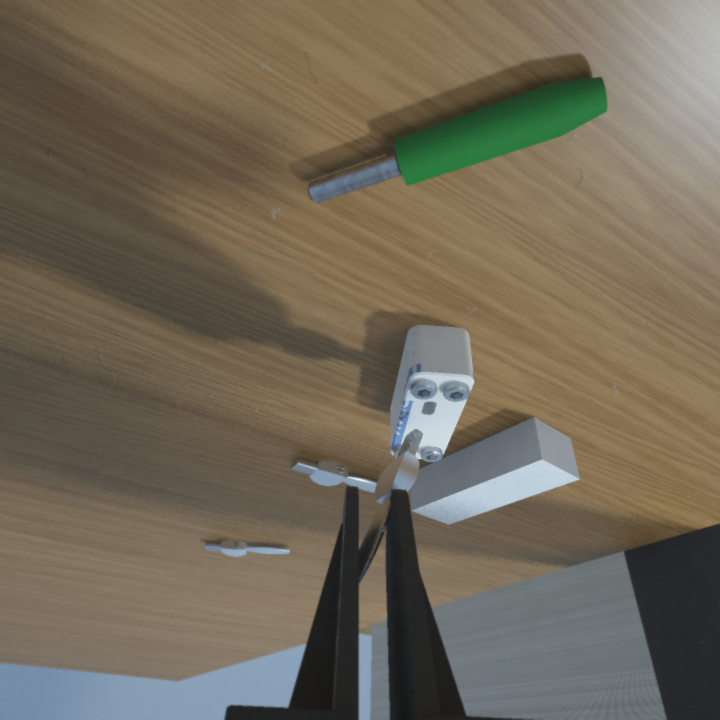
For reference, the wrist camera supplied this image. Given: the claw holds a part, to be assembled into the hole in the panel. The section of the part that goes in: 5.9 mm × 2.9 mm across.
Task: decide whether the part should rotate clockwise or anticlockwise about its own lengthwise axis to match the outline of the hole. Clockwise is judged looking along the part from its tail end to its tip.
Anticlockwise
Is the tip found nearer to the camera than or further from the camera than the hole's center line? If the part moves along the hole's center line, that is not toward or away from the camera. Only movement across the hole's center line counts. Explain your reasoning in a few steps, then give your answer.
Tip at x=414, y=435, hole at x=429, y=408
Gap along the axis ≈ 4.7 mm
Pushed straight in, it lands at x=414, y=419
Its miss has a component of 11.0 px further from the camera
Scale that way ≈ 2.0 px/mm
Offset = 11.0 / 2.0 = 5.5 mm
=> Further
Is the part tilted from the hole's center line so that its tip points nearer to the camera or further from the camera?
Further
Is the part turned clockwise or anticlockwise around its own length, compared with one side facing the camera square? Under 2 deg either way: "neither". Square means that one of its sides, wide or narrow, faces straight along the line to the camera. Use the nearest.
Clockwise
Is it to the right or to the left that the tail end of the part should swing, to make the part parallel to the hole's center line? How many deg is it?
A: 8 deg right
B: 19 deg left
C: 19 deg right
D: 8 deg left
C
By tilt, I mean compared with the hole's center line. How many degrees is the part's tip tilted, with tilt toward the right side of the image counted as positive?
19°
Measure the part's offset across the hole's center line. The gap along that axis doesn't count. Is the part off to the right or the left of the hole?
It's off to the left.
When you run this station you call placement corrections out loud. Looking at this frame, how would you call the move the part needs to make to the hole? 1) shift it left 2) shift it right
2
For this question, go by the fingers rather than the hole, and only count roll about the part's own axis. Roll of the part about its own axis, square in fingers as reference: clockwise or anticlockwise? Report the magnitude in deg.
Clockwise, 24 deg
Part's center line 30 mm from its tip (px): x=374, y=534
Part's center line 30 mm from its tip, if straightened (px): x=418, y=551
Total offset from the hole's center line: 6.8 mm
